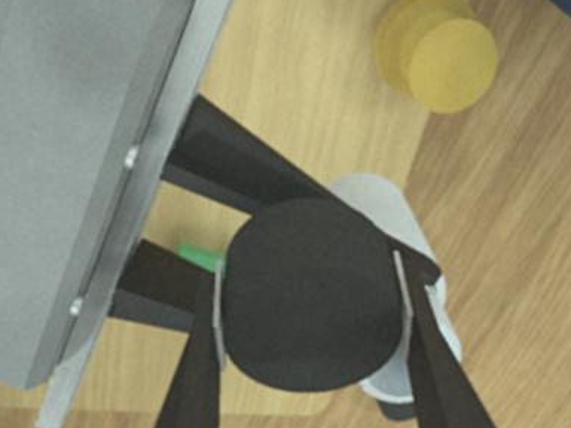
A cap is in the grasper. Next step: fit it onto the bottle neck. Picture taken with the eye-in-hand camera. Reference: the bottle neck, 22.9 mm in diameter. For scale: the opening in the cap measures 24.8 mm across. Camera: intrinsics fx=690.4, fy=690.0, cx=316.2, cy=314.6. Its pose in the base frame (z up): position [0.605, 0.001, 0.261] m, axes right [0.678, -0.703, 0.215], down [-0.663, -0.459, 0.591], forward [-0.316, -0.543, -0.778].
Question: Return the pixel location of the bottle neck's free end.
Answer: [408, 363]

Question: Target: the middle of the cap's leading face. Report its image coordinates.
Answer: [307, 264]

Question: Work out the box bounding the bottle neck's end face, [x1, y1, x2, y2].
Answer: [357, 320, 459, 402]

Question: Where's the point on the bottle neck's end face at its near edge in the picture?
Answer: [398, 323]

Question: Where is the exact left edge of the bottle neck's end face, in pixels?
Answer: [358, 377]

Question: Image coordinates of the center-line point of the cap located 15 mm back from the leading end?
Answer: [312, 323]

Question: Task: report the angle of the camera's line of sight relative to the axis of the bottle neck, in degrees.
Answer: 41 deg

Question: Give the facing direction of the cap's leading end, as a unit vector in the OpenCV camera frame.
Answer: [-0.07, -0.70, 0.71]

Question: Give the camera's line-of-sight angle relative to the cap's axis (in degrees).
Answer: 41 deg

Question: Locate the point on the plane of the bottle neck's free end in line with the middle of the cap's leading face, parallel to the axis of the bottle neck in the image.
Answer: [304, 253]

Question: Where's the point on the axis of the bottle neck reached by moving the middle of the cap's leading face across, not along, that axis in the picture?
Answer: [413, 376]

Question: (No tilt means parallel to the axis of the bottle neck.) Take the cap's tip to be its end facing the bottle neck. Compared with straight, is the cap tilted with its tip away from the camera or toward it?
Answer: It's tilted with its tip toward the camera.

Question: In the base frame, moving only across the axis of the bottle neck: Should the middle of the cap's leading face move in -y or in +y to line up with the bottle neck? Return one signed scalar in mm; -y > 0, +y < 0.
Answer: 35

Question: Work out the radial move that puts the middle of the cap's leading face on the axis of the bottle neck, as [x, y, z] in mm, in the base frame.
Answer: [-5.4, -35.0, 3.4]

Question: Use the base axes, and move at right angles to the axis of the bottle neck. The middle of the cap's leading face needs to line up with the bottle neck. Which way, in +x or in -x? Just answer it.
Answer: -x

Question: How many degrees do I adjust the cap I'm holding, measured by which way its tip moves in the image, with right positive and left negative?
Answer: -5°

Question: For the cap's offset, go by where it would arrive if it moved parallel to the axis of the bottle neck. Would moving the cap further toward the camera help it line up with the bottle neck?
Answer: No

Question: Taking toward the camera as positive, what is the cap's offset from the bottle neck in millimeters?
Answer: 33 mm

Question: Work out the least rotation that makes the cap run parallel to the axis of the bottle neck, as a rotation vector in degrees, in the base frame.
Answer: [-5, 9, -1]
